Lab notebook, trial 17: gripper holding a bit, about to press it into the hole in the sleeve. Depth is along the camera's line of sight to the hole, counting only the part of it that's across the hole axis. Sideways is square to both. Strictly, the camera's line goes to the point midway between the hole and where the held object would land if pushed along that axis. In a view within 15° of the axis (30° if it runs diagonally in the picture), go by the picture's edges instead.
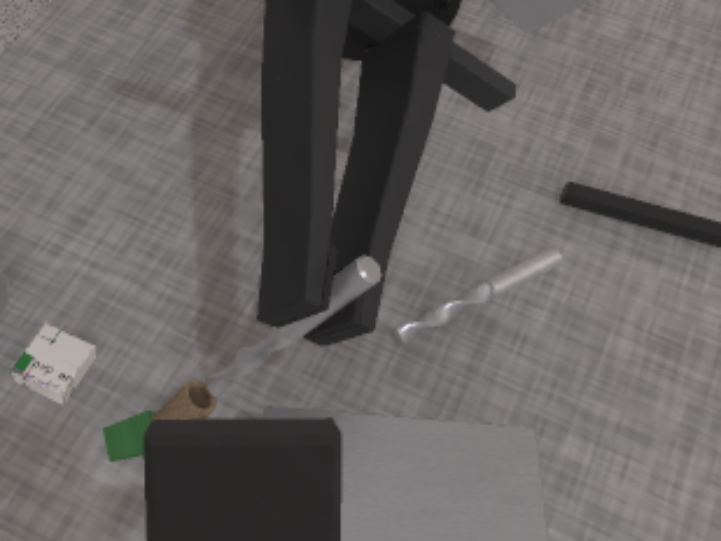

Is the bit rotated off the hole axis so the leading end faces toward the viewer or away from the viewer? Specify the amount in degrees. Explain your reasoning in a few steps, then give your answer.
If it were straight, the bit would be seen about 48° from end-on
It's seen about 40° from end-on
Its rear end leans 48 - 40 = 8° toward the viewer, so its leading end points away from the viewer
So: 8° away
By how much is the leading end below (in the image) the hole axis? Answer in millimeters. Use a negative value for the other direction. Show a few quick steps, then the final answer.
Leading end at (211, 386), hole at (200, 397)
Gap along the axis ≈ 7.1 mm
Pushed straight in, it lands at (199, 398)
Its miss has a component of 0.4 px toward the bottom of the picture
Scale that way ≈ 3.17 px/mm
Offset = 0.4 / 3.17 = 0.1 mm
So: 0.1
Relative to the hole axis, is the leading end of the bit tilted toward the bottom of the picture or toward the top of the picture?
Up
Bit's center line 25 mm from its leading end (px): (257, 352)
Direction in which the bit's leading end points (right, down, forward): [-0.51, 0.35, 0.78]
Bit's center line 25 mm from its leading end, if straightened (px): (258, 341)
